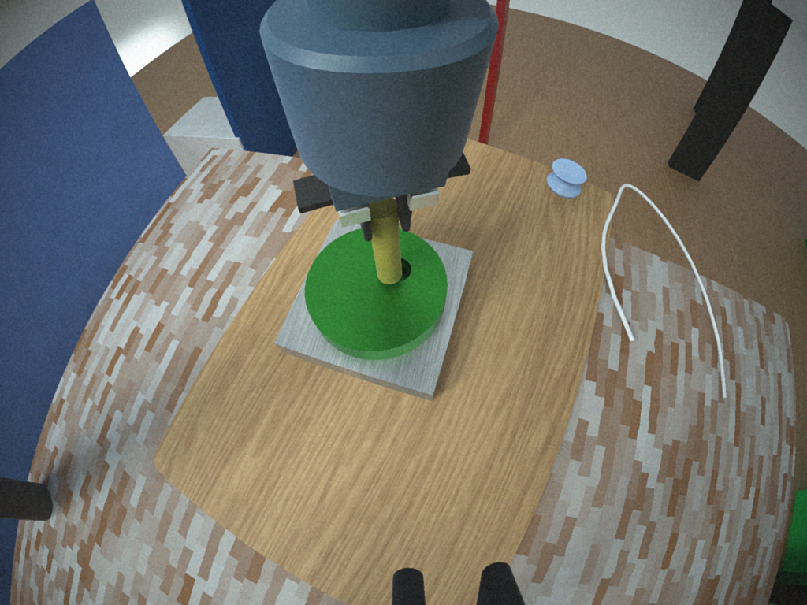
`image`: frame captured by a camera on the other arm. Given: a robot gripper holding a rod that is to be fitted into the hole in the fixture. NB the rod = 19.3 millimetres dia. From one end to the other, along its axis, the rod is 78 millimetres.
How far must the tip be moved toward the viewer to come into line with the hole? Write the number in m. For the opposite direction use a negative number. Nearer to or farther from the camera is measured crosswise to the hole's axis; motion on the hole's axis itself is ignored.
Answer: -0.007
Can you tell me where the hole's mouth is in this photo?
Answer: (396, 269)
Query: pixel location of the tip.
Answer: (389, 273)
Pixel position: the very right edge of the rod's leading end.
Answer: (401, 272)
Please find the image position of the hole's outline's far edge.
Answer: (395, 257)
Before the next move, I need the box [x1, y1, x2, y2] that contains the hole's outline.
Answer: [382, 257, 411, 282]
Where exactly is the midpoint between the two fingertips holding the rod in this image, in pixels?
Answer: (383, 222)
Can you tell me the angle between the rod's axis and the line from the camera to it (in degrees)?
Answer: 31.8
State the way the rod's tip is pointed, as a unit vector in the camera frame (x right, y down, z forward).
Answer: [0.03, 0.45, 0.89]
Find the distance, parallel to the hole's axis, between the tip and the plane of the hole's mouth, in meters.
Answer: 0.006 m
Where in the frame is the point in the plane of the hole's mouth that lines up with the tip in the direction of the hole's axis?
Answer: (390, 277)
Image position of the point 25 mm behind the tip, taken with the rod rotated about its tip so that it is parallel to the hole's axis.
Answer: (387, 255)
